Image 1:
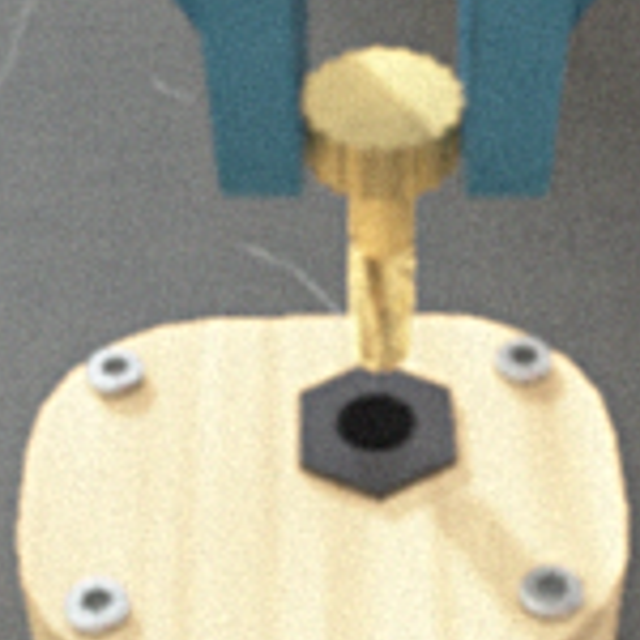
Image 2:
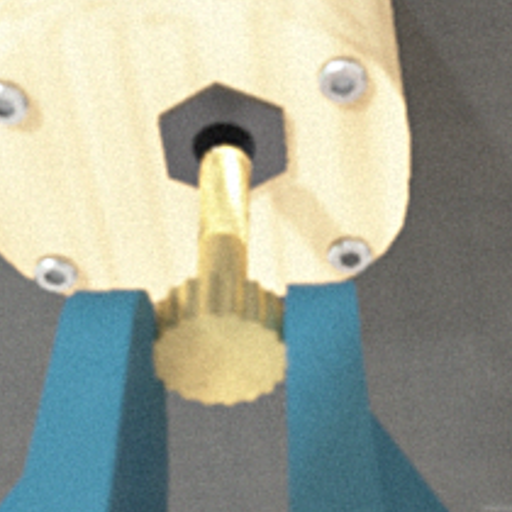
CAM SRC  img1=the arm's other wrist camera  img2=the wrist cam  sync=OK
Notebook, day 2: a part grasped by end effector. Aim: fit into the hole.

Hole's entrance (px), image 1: [376, 422]
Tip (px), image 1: [382, 349]
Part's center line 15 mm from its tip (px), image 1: [381, 176]
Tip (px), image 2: [225, 165]
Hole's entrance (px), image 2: [223, 147]
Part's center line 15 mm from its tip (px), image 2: [221, 298]
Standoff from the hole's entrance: 0.48 cm
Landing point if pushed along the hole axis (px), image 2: [226, 128]
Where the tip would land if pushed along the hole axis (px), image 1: [382, 400]

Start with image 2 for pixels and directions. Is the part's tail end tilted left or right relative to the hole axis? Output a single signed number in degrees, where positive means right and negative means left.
0

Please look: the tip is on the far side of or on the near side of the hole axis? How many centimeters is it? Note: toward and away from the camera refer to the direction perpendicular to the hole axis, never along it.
0.21 cm to the near side

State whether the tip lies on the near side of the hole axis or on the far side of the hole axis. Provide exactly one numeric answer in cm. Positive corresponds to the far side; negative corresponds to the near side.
-0.21
